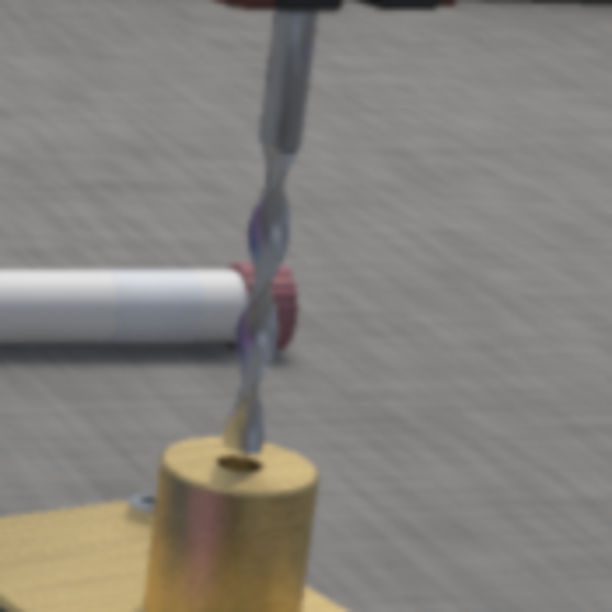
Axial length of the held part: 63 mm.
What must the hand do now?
It's lined up and straight, so push it straight in.
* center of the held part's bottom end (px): (241, 449)
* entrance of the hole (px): (239, 463)
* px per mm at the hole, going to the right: 8.9
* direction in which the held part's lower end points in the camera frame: [-0.10, 0.95, 0.30]
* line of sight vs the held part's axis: 71 degrees
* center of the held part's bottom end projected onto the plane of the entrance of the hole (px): (239, 463)
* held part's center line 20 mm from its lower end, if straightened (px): (262, 278)
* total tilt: 0 degrees
